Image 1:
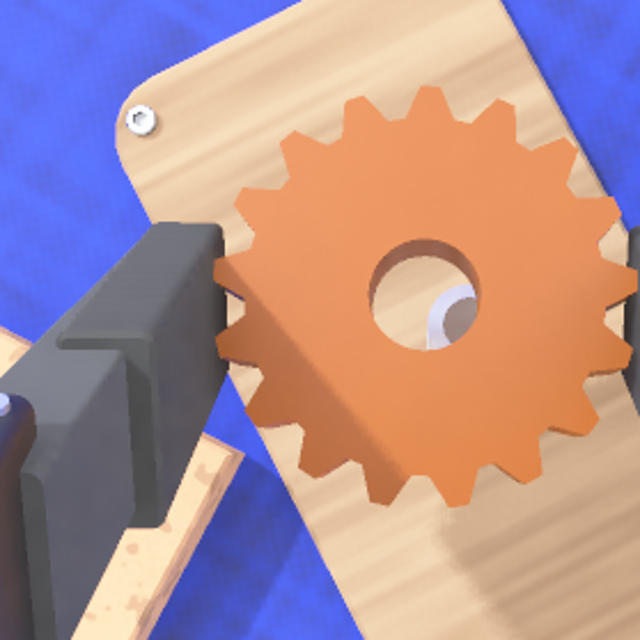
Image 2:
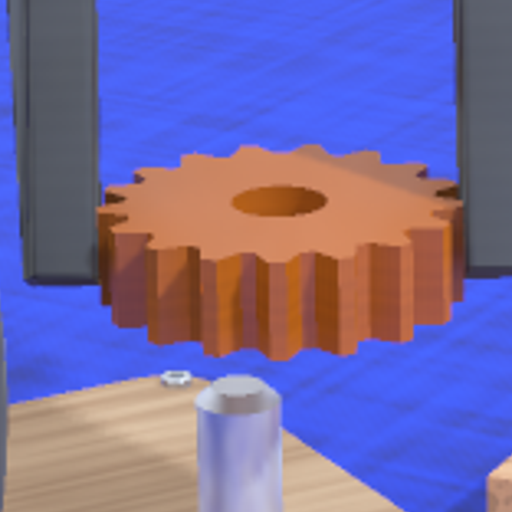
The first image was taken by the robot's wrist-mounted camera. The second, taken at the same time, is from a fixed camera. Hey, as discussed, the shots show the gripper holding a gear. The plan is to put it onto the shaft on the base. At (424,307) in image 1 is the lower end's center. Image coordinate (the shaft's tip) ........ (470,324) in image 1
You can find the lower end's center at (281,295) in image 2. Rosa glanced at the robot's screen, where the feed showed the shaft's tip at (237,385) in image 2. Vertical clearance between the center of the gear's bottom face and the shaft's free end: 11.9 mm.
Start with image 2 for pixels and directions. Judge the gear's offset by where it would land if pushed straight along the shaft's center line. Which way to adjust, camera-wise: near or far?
Far.
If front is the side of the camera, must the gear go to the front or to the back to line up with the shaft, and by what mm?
To the back, 0.7 mm.
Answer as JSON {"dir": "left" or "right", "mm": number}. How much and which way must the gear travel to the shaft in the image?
{"dir": "left", "mm": 5.5}
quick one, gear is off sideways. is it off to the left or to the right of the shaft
to the right
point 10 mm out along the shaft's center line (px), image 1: (473,315)
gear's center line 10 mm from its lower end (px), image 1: (424,296)
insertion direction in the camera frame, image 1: [0.01, 0.10, 1.00]
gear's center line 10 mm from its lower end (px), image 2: (279,217)
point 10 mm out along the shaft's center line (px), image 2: (235,308)
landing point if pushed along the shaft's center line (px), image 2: (283,386)
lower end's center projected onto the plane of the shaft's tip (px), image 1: (424,318)
